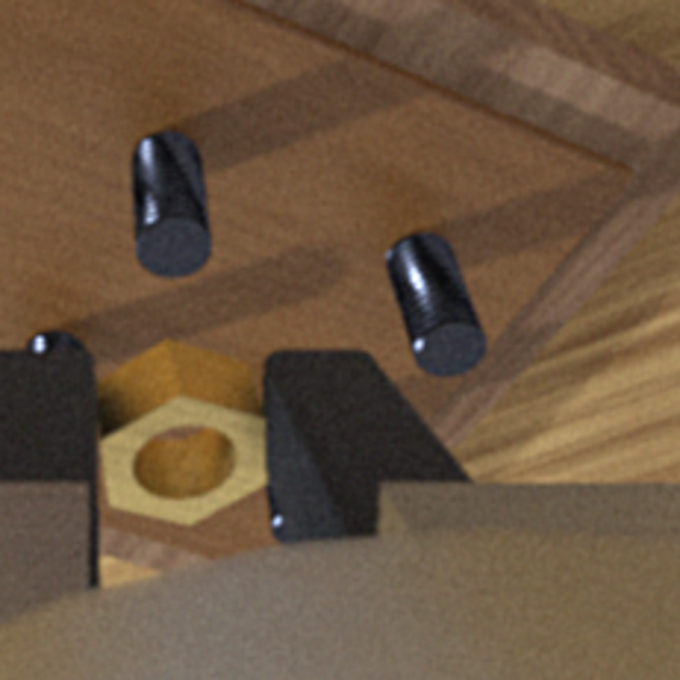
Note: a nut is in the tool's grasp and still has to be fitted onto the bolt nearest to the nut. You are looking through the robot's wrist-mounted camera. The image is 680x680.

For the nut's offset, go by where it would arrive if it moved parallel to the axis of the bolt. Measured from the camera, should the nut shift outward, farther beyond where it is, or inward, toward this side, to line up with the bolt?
Outward
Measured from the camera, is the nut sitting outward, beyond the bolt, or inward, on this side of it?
Inward
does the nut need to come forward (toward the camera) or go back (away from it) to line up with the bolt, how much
back, 3.6 mm
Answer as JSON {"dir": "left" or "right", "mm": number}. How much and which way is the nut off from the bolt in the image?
{"dir": "left", "mm": 2.0}
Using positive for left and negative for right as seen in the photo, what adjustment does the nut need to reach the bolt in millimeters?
-2.0 mm
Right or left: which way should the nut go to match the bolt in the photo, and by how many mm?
Right, 2.0 mm
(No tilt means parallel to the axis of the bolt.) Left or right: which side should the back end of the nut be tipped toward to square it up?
Left
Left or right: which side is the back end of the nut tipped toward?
Right
